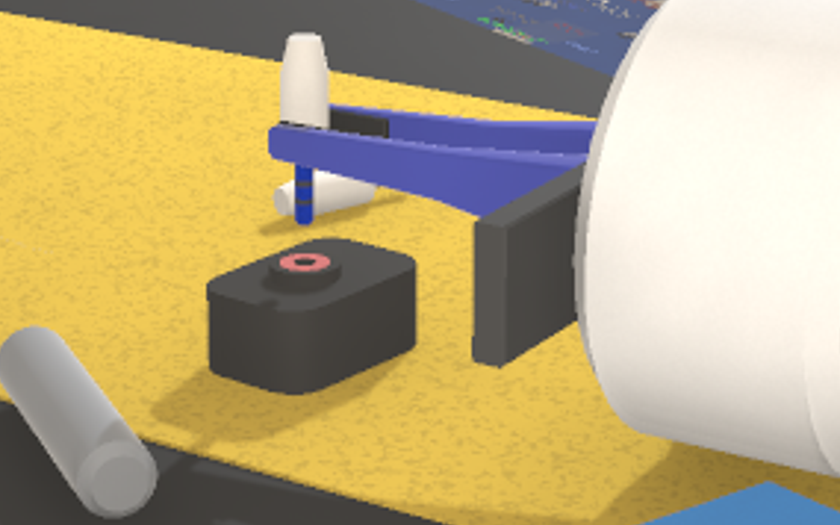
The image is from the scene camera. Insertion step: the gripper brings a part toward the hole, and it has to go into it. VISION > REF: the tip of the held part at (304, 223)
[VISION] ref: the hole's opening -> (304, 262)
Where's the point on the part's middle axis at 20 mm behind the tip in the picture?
(304, 120)
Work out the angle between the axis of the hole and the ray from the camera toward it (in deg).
71
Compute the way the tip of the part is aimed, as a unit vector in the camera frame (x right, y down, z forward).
[0.02, 0.92, 0.38]
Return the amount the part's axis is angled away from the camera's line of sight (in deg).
72
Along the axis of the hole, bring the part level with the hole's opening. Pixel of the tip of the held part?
(304, 262)
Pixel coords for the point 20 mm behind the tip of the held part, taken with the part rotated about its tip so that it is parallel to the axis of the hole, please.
(303, 121)
